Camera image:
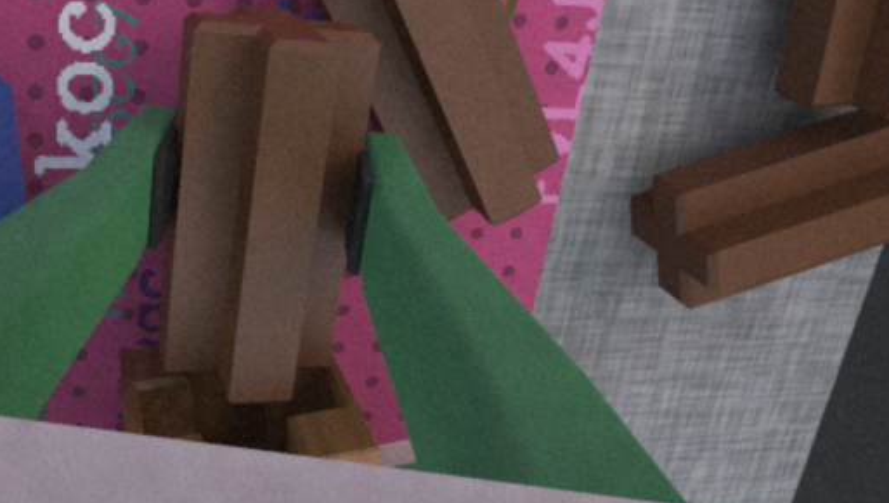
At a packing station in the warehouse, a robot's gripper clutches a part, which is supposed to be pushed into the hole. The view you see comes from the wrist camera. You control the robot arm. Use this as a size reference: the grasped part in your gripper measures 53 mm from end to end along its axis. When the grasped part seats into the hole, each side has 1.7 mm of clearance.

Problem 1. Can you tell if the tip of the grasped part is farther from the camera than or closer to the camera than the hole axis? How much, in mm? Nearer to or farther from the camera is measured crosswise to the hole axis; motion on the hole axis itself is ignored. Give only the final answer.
Farther, 5.6 mm
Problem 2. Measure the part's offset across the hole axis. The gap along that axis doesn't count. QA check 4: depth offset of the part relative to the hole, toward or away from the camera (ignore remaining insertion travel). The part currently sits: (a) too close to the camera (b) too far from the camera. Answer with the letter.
b
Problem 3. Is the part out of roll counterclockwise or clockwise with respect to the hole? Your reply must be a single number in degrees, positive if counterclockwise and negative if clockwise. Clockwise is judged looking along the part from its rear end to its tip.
1
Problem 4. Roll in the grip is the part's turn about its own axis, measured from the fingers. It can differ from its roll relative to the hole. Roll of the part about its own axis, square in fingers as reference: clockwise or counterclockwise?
Counterclockwise
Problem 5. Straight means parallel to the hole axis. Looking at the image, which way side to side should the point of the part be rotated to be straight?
Right
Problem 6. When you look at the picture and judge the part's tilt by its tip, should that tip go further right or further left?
The tip should go further right.
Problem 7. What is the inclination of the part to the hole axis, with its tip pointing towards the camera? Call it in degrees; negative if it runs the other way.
1
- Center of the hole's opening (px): [236, 394]
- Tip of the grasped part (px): [241, 358]
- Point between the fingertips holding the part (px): [265, 162]
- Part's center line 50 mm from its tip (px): [279, 46]
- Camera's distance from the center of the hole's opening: 13.4 cm
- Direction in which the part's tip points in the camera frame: [-0.11, 0.94, 0.33]
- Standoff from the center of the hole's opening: 2.5 mm
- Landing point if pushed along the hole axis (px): [242, 371]
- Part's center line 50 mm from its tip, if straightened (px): [215, 47]
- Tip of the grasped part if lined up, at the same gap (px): [234, 380]
